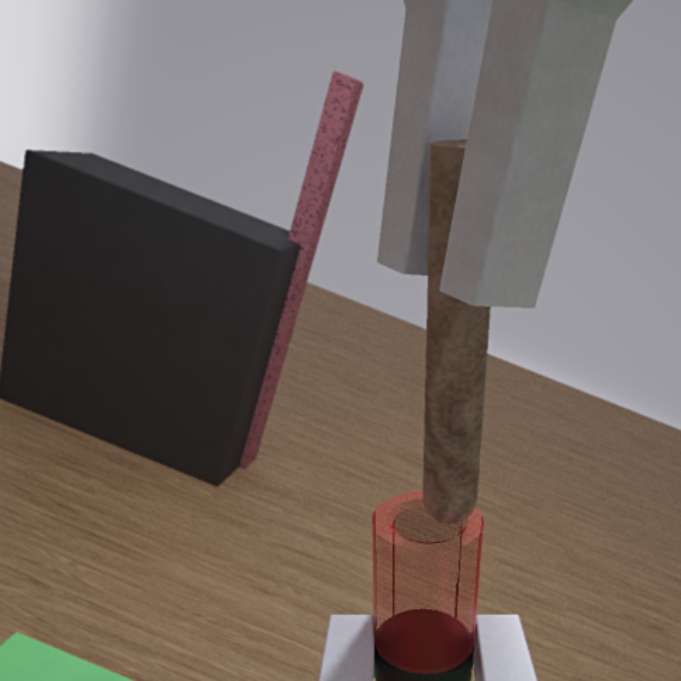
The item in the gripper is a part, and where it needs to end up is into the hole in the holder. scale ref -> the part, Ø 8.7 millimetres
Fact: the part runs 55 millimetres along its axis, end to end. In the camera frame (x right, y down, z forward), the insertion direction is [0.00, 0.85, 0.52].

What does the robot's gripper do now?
Move the part 3.4 mm to the left. Then guide it straight in.

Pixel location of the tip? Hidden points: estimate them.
(449, 519)

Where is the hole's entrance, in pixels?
(427, 519)

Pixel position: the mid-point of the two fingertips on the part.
(450, 283)

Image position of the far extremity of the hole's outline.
(428, 501)

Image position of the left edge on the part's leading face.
(436, 518)

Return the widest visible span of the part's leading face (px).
25 px

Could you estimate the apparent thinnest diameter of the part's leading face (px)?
13 px

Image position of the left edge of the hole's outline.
(393, 517)

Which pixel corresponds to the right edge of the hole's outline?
(462, 520)

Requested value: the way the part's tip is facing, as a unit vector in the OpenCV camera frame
[0.00, 0.85, 0.52]

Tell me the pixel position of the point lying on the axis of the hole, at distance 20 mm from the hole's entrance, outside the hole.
(431, 405)

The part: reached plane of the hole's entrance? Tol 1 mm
yes

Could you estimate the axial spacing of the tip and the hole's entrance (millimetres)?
0.2 mm

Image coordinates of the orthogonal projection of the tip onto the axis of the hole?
(427, 518)

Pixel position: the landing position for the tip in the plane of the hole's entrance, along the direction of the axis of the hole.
(448, 520)

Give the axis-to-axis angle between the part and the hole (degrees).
0°
